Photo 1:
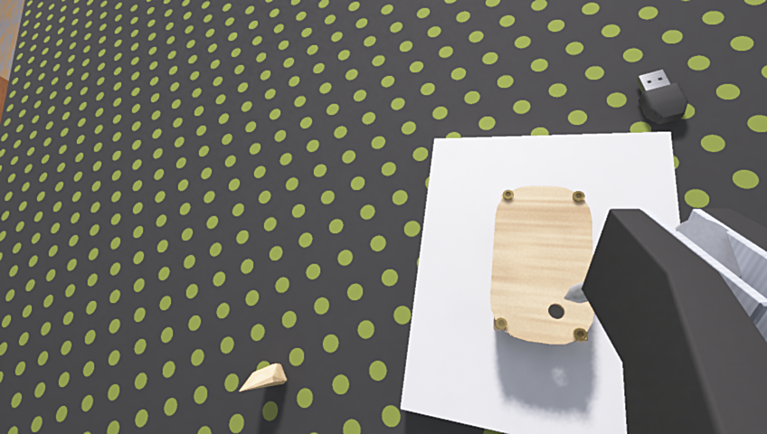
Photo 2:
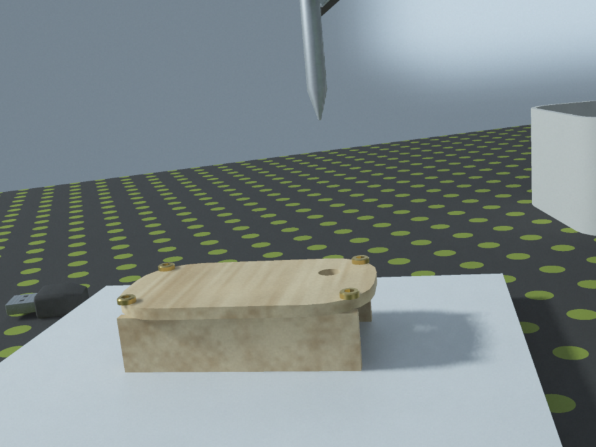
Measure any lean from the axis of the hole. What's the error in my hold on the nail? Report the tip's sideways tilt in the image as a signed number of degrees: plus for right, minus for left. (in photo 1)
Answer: -18°
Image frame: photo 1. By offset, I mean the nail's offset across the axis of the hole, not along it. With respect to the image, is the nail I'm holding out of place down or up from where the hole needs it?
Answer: down
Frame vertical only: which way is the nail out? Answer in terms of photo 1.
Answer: Toward the bottom
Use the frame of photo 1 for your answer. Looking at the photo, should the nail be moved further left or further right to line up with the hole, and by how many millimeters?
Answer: Further right, 2 mm
